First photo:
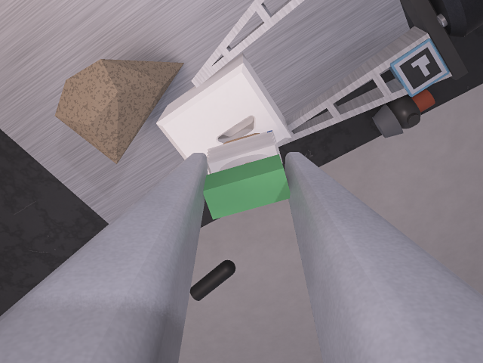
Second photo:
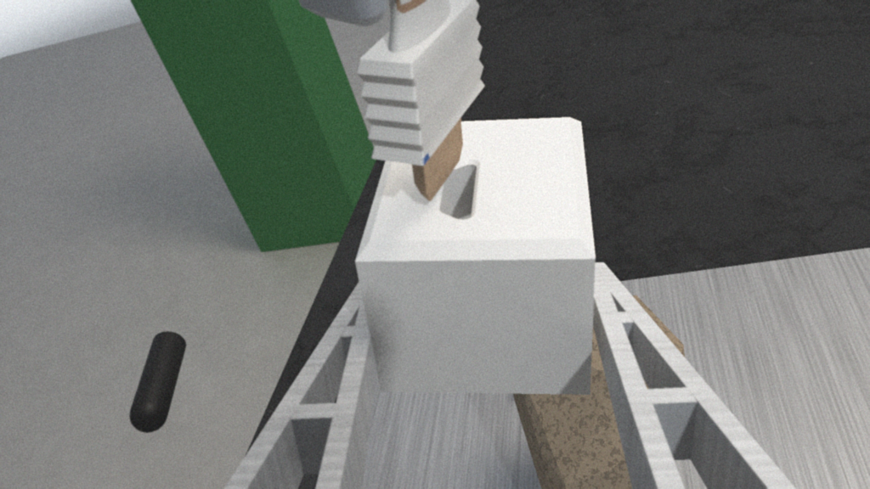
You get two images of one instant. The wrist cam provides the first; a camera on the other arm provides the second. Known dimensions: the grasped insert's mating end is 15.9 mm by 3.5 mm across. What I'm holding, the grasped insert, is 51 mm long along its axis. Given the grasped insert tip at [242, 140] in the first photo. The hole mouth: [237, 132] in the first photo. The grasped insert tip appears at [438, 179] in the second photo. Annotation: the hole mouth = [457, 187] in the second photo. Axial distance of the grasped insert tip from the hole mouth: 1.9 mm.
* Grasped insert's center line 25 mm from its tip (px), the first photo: [244, 162]
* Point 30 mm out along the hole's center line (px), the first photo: [237, 160]
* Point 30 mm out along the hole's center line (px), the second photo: [442, 15]
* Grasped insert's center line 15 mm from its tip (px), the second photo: [429, 99]
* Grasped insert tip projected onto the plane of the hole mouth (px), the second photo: [439, 188]
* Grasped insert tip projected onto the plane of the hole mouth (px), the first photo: [242, 138]
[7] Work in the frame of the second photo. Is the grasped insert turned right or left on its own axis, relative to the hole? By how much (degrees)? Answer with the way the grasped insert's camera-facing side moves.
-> 17.3° left
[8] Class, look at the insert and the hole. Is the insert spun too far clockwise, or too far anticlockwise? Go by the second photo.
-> clockwise
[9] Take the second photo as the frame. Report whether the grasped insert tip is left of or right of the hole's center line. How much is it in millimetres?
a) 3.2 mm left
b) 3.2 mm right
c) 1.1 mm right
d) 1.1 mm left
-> a
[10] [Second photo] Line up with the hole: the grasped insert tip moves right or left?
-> Right
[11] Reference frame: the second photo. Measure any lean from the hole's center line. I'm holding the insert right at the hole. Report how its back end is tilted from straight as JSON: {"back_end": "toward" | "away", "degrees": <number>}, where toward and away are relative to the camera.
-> {"back_end": "toward", "degrees": 1.6}
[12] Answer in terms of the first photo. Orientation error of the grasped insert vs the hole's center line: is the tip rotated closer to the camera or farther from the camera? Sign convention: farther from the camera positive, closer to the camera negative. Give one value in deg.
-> 0.8
